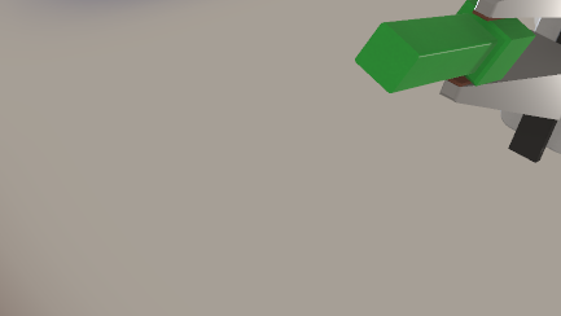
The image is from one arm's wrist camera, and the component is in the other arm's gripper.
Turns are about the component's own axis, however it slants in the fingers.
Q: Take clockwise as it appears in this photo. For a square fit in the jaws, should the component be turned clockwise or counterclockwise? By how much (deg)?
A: counterclockwise, 15 deg
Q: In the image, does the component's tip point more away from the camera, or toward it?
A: toward
